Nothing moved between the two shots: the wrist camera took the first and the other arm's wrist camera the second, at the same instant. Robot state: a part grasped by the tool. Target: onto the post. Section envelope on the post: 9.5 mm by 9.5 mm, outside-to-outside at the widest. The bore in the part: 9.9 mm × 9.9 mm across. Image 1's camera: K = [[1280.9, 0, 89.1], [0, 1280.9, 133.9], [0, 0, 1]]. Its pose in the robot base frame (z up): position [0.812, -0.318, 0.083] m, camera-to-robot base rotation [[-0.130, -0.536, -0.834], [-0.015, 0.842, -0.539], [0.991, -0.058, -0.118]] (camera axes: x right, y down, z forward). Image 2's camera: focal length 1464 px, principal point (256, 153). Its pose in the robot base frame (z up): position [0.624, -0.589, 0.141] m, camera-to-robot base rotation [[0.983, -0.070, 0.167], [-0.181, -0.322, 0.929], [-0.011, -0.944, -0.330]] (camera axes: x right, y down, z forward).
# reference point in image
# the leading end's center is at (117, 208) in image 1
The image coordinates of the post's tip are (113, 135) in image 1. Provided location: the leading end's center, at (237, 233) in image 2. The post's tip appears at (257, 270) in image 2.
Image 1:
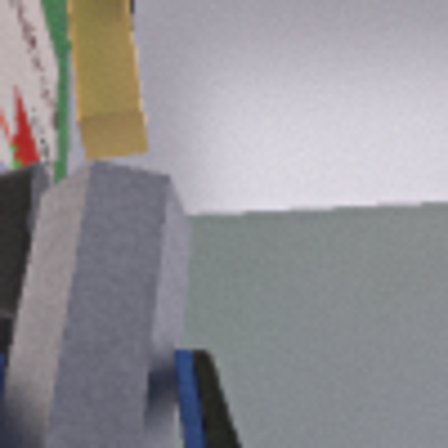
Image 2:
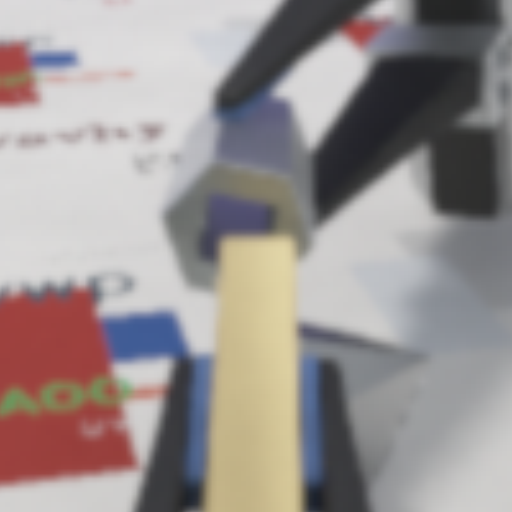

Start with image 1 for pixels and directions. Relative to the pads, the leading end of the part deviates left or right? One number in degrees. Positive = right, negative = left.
8
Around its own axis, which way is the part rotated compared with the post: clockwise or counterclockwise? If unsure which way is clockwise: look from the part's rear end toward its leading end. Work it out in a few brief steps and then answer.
Across its leading end, its midline runs from (55, 217) to (181, 200)
Matched to the post, that would run from (52, 209) to (183, 208)
So it's rolled about 11° counterclockwise
Final answer: Counterclockwise
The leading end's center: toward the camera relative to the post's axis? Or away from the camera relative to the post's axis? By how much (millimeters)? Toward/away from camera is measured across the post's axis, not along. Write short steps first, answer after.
Image 1: leading end at (117, 208), post at (113, 135)
Image 2: leading end at (237, 233), post at (257, 270)
Let g be the gap along the axis, d the offset away from image 1's camera, and s the offset to the right in image 1
s ≈ -0.6 mm
In image 1 it looks 10.3 mm out along the axis: 0.72 g + 0.7 d = 10.3
In image 2 it looks -2.9 mm across the axis (right is positive): -1.0 d - 0.07 s = -2.9
Solving: g = 11.4 mm, d = 2.9 mm
Final answer: Away, 2.9 mm
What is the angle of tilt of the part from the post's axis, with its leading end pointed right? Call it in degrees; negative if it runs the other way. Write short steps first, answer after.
Leading end at (117, 208)
30 mm back along its center line: (91, 389)
If it were straight, that would be at (136, 389)
The difference has a component of 44.5 px left
At about 8.0 px/mm, that's 44.5 / 8.0 = 5.6 mm
Its rear end leans asin(5.6 / 30) = 11° that way, so its leading end points right
Final answer: 11
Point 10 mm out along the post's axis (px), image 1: (119, 186)
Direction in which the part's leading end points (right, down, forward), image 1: [0.12, -0.72, 0.69]
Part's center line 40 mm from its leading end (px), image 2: (246, 158)
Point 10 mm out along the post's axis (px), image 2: (258, 233)
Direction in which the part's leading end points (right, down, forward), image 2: [-0.03, 0.25, -0.97]
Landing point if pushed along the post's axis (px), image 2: (235, 275)
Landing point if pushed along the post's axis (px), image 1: (111, 149)
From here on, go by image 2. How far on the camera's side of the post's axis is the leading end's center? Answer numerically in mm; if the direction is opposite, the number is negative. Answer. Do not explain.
-0.8
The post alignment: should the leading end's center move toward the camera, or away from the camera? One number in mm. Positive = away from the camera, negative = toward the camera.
-0.8
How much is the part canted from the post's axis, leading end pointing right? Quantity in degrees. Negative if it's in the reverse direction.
-1
